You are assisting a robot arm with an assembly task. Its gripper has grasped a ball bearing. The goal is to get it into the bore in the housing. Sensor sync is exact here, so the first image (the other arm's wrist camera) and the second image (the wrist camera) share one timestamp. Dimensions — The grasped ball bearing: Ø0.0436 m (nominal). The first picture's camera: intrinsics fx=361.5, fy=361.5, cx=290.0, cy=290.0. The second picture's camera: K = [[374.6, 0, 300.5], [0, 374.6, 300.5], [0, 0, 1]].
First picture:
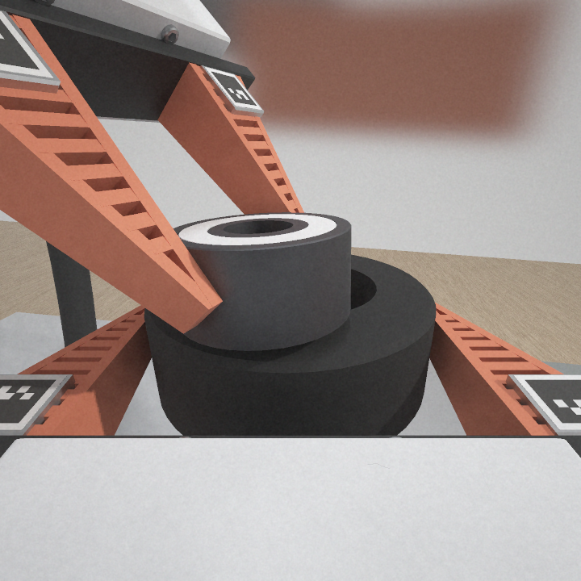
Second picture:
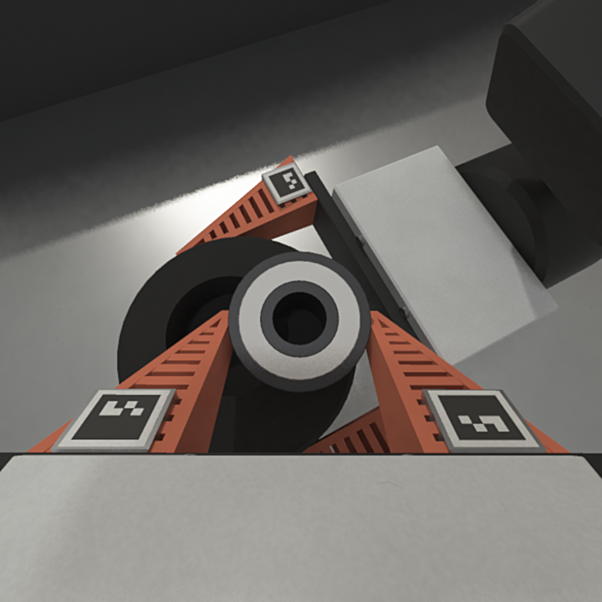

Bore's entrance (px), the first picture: (305, 284)
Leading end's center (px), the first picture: (264, 307)
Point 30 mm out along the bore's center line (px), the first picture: (305, 188)
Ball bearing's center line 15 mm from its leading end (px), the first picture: (260, 251)
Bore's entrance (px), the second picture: (227, 333)
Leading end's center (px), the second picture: (299, 330)
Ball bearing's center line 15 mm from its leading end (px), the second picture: (299, 321)
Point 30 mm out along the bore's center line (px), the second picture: (209, 310)
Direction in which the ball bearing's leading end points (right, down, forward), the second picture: [0.00, 0.25, 0.97]
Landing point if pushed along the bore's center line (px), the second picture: (299, 332)
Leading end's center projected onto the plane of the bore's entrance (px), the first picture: (265, 318)

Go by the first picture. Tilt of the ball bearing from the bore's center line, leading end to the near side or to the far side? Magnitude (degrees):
Near side, 2°

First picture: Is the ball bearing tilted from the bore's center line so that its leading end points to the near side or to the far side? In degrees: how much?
Near side, 2°

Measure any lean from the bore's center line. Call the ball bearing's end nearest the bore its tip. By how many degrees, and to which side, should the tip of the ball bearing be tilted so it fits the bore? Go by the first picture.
2° to the left

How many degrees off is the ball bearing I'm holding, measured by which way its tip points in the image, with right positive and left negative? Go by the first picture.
2°

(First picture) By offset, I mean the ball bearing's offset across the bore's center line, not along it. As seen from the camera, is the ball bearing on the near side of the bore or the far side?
near

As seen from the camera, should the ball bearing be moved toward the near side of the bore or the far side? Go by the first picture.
far

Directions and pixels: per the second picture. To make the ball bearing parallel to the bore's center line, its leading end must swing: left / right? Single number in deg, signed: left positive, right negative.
1

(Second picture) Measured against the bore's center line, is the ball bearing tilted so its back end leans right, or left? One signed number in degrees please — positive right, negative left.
-1

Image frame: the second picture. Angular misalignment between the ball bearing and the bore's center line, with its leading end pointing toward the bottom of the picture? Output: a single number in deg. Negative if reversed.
-2

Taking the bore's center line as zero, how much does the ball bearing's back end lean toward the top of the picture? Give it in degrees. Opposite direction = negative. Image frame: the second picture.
-2
